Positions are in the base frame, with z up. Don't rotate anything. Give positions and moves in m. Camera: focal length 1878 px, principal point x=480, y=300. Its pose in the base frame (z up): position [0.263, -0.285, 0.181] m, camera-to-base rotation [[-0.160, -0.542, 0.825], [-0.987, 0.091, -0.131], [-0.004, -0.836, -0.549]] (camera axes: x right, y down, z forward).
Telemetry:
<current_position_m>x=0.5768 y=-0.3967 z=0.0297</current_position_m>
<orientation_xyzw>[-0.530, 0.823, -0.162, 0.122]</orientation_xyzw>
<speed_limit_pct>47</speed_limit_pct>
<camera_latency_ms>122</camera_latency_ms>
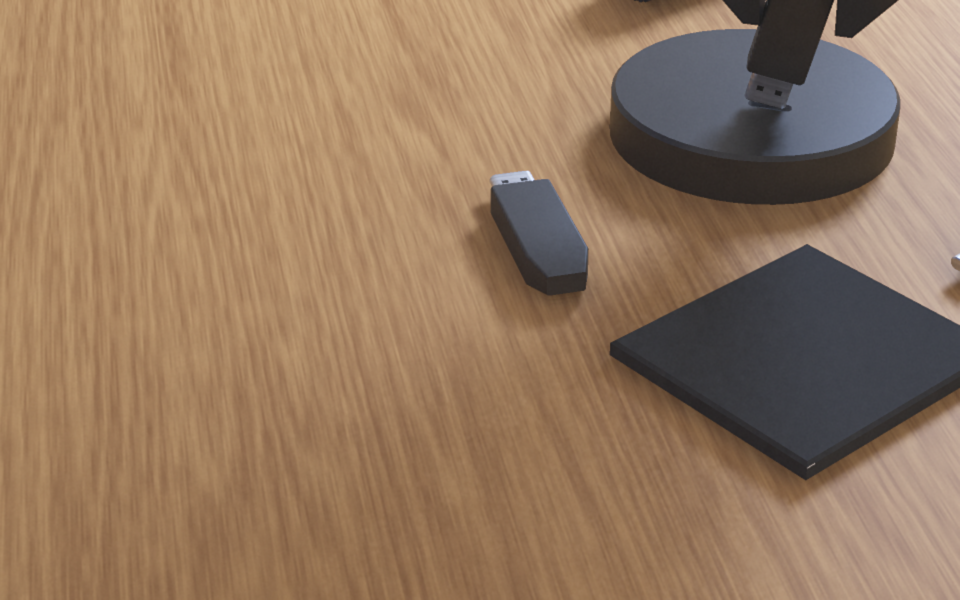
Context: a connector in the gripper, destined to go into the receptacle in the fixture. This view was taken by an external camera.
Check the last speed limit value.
47%
